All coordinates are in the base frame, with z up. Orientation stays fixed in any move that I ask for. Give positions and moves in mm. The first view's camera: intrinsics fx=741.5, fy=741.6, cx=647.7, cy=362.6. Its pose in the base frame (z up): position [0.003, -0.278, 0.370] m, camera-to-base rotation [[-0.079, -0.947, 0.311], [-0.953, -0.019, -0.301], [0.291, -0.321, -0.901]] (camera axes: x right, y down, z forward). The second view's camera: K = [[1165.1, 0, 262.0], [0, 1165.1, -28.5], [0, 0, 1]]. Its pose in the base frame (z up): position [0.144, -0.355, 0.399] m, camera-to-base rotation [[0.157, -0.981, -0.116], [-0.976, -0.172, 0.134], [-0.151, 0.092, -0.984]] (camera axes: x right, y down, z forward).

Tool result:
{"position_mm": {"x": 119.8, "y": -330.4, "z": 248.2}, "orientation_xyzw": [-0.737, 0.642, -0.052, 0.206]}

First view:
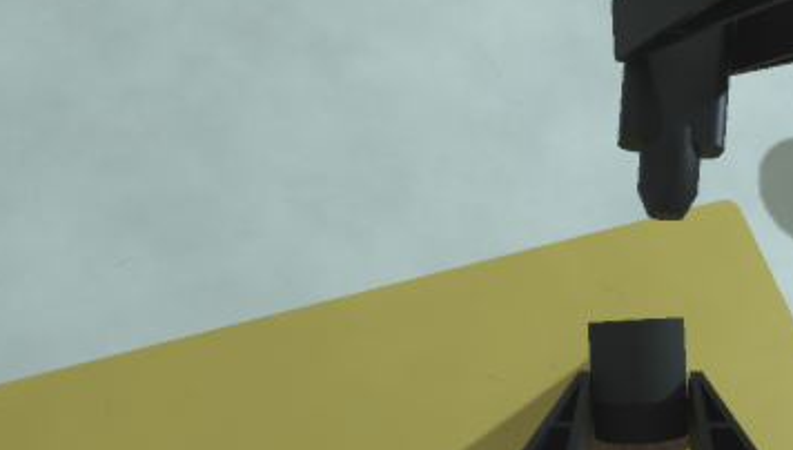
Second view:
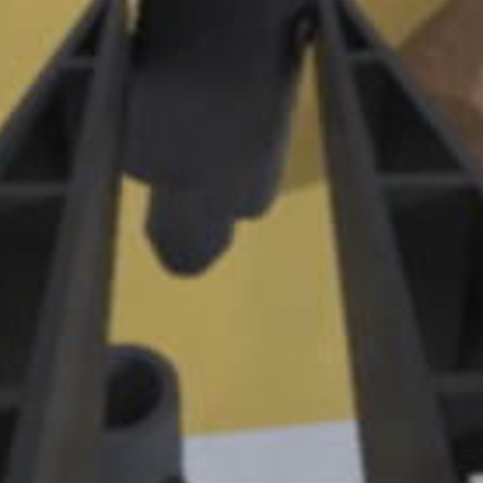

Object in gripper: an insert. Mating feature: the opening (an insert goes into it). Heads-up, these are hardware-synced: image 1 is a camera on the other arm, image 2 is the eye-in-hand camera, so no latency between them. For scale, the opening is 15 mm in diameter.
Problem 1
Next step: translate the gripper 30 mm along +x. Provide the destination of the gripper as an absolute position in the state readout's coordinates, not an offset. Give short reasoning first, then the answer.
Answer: Now at {"x": 119.8, "y": -330.4, "z": 248.2}
Move by {"x": 30.0, "y": 0.0, "z": 0.0}
x: 119.8 + 30.0 = 149.8
y: -330.4 + 0.0 = -330.4
z: 248.2 + 0.0 = 248.2
=> {"x": 149.8, "y": -330.4, "z": 248.2}
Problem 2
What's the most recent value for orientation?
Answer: [-0.737, 0.642, -0.052, 0.206]
